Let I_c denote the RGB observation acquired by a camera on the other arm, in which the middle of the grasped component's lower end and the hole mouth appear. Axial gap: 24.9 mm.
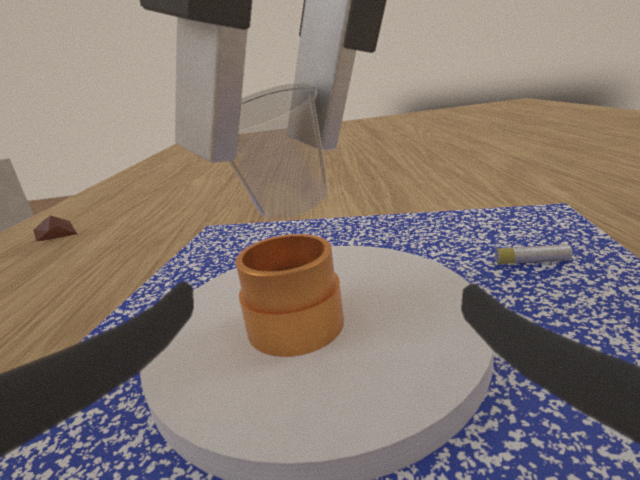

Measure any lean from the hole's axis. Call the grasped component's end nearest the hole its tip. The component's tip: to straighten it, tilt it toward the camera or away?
Toward, by 12°.
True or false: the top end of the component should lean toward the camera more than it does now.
False
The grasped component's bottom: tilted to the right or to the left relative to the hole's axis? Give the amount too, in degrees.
11 deg right
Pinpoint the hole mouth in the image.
[283, 252]
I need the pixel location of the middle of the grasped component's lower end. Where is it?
[293, 197]
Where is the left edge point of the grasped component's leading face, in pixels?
[258, 209]
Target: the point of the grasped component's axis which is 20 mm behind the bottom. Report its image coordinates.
[278, 158]
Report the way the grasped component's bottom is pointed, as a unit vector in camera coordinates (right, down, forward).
[0.28, 0.77, 0.57]
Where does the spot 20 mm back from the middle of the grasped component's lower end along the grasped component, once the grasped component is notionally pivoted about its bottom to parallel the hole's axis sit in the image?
[286, 153]
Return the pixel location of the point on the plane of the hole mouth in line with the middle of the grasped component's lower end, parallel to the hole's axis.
[300, 247]
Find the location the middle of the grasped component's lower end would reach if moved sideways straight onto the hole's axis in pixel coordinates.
[275, 202]
